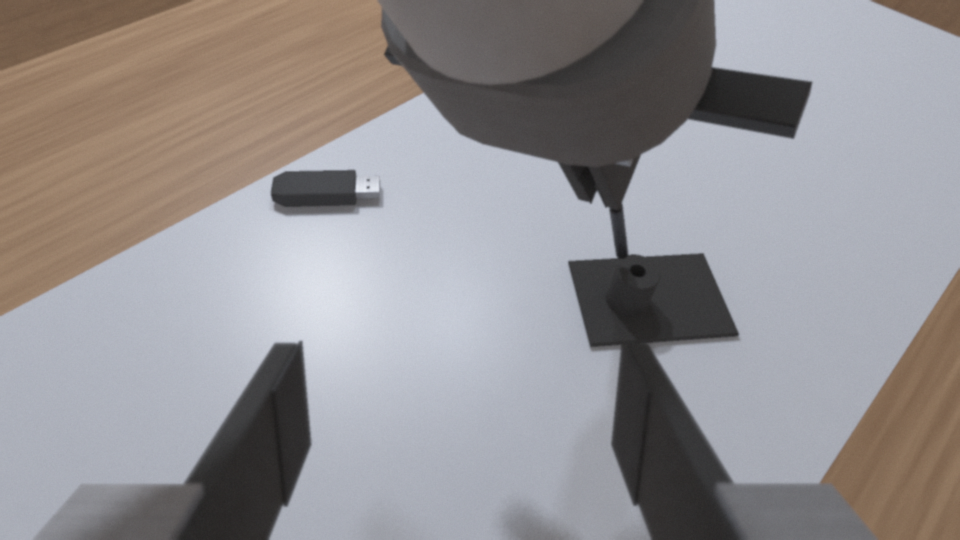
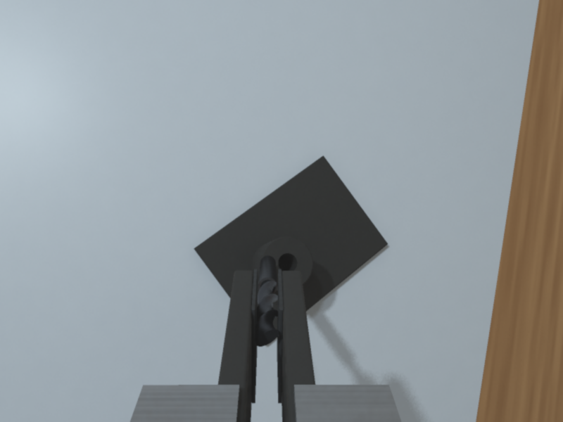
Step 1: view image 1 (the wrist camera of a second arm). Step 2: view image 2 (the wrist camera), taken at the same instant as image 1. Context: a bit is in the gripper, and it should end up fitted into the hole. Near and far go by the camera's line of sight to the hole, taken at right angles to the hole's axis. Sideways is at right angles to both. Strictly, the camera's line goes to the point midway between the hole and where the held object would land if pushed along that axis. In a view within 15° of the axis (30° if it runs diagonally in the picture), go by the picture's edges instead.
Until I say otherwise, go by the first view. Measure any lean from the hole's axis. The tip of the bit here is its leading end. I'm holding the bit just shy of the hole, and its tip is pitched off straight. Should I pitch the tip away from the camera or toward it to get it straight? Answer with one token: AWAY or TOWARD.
TOWARD
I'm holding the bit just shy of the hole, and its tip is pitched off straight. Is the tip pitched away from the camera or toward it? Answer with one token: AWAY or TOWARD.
AWAY
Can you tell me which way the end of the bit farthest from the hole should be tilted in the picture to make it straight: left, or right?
Right
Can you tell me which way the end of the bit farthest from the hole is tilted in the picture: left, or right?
Left
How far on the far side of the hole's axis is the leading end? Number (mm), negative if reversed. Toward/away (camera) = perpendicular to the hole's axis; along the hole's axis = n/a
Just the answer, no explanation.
0.6
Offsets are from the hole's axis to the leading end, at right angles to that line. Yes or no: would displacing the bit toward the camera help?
Yes
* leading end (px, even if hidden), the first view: [622, 254]
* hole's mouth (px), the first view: [637, 270]
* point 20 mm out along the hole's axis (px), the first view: [650, 239]
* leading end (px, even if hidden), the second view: [267, 262]
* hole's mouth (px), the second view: [287, 263]
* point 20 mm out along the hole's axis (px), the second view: [302, 259]
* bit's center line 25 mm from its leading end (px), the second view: [267, 280]
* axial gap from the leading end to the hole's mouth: 5.8 mm
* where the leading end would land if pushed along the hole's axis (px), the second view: [264, 263]
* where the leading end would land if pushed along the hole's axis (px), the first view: [619, 263]
